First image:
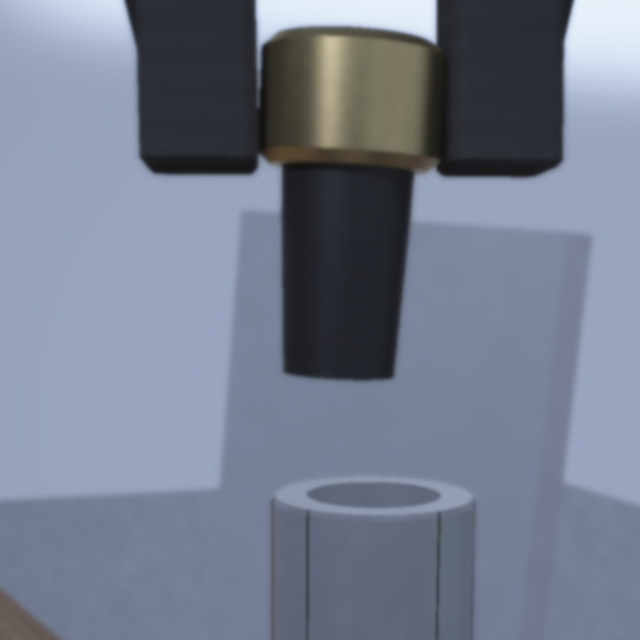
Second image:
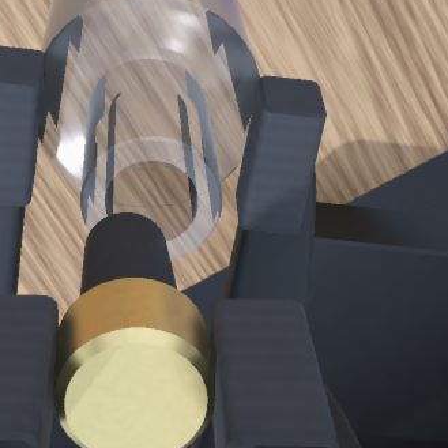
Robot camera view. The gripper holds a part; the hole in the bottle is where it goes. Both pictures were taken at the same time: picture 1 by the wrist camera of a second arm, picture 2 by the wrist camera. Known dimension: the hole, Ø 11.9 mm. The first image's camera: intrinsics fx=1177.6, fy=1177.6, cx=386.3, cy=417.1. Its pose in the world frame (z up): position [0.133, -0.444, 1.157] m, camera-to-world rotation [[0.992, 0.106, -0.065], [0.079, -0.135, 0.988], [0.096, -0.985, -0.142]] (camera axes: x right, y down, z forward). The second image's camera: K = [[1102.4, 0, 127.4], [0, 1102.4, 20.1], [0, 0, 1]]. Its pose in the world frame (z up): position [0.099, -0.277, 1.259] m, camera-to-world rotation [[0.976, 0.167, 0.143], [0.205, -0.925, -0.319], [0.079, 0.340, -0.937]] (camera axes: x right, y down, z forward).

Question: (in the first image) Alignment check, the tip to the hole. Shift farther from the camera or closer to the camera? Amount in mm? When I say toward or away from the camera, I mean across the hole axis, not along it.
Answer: Farther, 0.7 mm
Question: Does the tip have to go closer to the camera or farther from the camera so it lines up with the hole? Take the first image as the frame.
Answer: Farther
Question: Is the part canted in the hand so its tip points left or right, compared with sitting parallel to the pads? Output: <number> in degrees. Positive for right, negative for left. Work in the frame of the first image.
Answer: -3
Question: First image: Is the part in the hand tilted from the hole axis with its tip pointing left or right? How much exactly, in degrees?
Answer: Left, 2 degrees
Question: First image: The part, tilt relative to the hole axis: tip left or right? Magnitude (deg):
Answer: Left, 2 degrees
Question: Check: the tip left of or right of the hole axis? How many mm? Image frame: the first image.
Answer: Left, 3.2 mm
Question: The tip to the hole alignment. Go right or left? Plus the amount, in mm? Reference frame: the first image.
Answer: Right, 3.2 mm
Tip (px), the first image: x=338, y=374
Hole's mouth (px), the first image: x=373, y=494
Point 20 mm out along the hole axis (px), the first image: x=376, y=265
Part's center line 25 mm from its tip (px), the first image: x=352, y=76
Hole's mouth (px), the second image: x=151, y=202
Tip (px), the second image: x=125, y=248
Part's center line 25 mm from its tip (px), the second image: x=134, y=384
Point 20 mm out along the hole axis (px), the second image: x=155, y=289
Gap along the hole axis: 10.7 mm
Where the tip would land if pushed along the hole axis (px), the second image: x=125, y=205
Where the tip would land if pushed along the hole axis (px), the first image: x=337, y=495
